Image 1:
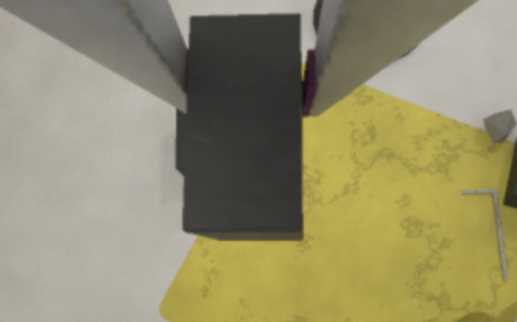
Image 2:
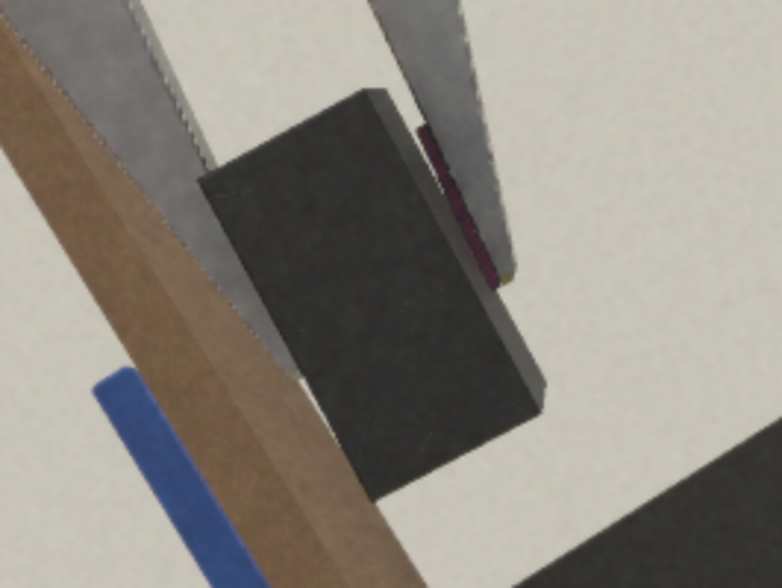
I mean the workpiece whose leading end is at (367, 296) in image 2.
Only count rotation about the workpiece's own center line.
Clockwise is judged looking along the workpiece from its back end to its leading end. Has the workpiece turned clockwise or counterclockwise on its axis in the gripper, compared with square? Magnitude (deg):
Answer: clockwise, 3°
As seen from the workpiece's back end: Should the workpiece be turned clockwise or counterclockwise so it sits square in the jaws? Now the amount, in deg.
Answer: counterclockwise, 3°
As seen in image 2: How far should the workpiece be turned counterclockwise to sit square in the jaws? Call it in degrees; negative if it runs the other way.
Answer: -3
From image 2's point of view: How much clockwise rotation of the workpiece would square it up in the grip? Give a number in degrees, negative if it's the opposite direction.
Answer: 3
